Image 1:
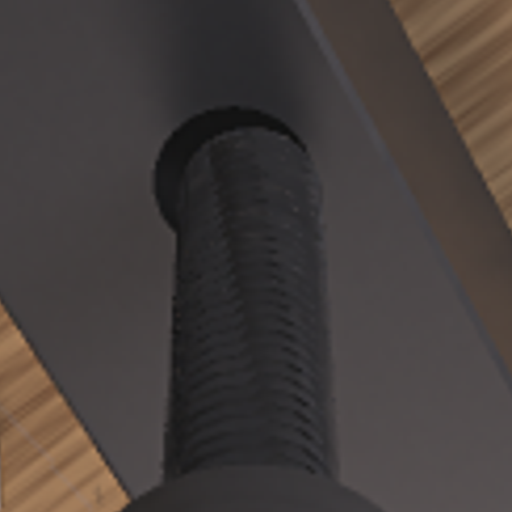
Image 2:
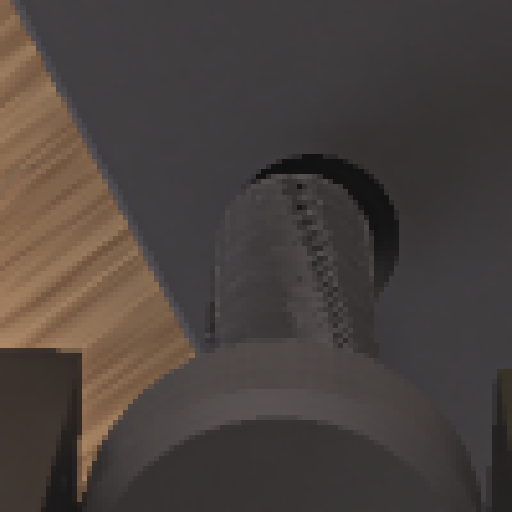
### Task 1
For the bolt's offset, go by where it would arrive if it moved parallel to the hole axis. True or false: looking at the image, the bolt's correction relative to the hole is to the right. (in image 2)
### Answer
True

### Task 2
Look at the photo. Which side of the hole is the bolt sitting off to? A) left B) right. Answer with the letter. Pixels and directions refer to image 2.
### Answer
A
